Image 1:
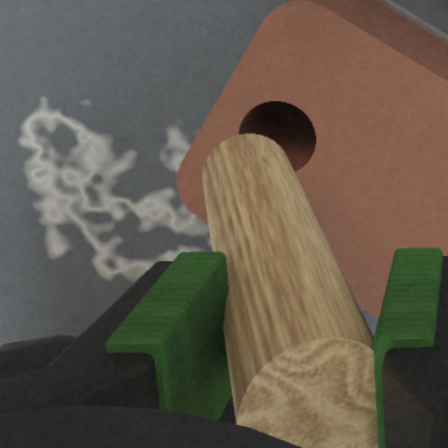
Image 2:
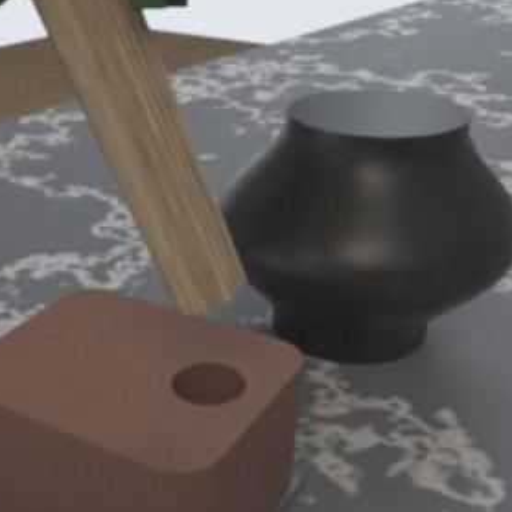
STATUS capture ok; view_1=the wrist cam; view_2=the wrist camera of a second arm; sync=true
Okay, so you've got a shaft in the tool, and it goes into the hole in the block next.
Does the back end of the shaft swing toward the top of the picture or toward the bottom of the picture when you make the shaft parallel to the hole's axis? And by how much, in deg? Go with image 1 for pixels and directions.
0 degrees

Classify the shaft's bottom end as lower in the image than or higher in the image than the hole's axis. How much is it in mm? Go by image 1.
0 mm

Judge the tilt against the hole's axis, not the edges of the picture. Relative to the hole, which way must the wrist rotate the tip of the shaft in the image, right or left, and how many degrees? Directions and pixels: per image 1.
Right, 21 degrees

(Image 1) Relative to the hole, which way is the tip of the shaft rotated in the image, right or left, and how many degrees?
Left, 21 degrees
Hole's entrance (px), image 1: [277, 138]
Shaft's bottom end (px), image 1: [246, 174]
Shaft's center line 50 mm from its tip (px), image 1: [277, 275]
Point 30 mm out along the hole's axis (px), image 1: [241, 182]
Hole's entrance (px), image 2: [208, 383]
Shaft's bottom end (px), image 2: [209, 291]
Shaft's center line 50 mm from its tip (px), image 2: [117, 76]
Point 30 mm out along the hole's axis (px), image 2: [209, 274]
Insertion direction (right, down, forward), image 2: [0.02, 0.81, 0.59]
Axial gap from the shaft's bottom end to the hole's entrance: 26 mm
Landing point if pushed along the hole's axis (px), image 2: [208, 383]
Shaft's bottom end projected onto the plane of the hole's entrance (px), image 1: [277, 138]
